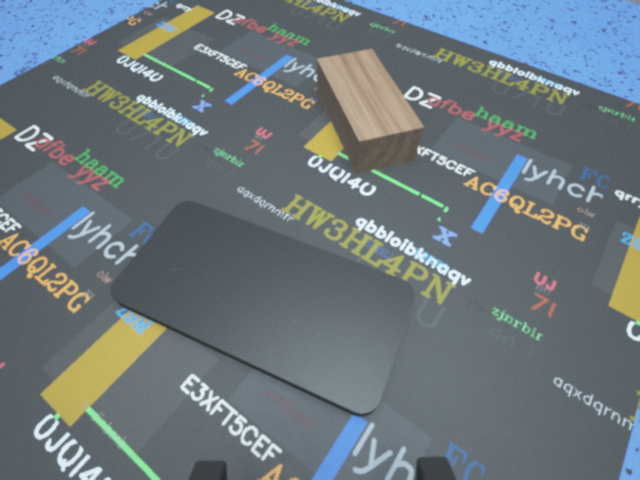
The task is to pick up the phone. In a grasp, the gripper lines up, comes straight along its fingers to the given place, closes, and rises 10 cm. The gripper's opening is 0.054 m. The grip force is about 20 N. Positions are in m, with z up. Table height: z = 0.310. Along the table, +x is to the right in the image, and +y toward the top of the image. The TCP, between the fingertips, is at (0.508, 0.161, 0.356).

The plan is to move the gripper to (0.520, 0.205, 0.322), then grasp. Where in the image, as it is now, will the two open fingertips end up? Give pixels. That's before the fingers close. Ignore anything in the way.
(285, 355) and (414, 353)

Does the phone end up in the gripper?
No
